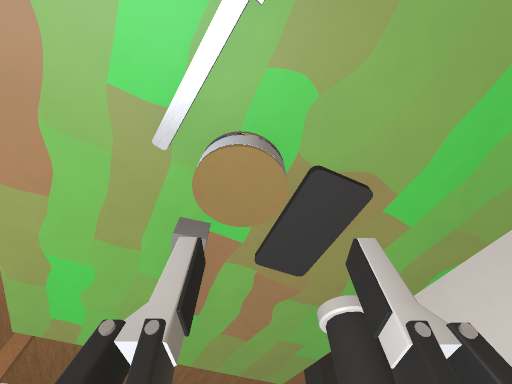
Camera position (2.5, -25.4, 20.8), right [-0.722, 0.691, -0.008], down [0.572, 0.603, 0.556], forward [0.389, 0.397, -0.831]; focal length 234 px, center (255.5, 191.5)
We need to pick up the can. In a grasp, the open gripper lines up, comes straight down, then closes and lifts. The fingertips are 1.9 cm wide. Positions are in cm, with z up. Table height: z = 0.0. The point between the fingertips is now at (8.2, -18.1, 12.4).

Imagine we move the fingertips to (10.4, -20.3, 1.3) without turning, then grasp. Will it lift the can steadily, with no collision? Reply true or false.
false
